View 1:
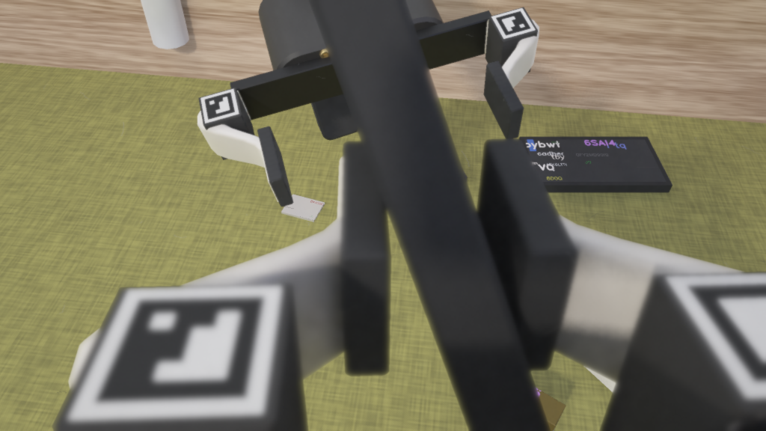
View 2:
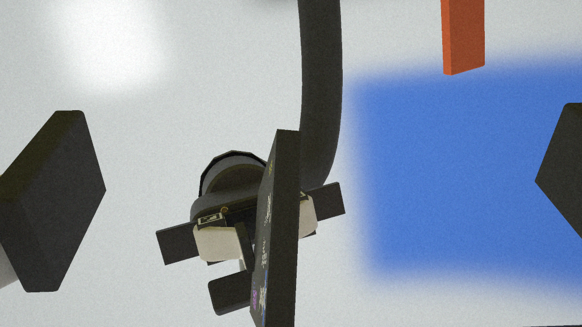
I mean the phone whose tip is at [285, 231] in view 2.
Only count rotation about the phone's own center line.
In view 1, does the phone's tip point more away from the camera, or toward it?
away
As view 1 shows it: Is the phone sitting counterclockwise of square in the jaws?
yes
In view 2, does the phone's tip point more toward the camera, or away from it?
toward
